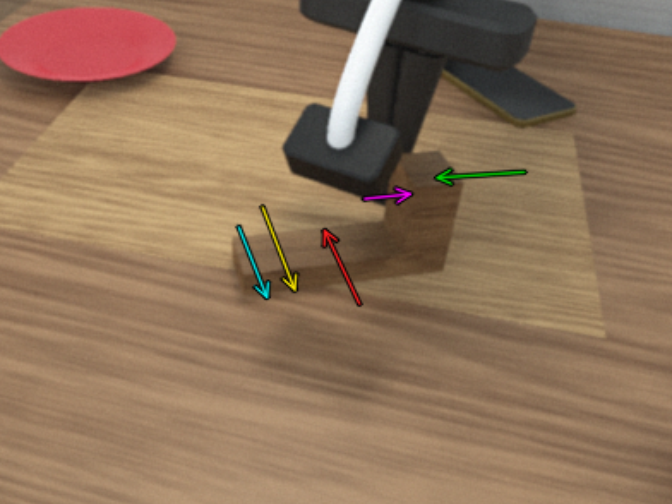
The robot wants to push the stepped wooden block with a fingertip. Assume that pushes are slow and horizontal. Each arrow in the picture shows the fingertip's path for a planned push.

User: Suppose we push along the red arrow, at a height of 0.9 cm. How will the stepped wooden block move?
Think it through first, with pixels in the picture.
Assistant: The push goes from (359, 304) to (324, 230).
In the picture, it goes mostly up.
The center of mass is at (371, 234). Projected to the push's height, it's at (368, 251).
The push's line passes left of the center of mass.
Pushing up, left of the center of mass, turns it clockwise.
Answer: It slides, and turns clockwise by about 45° (seen from above).
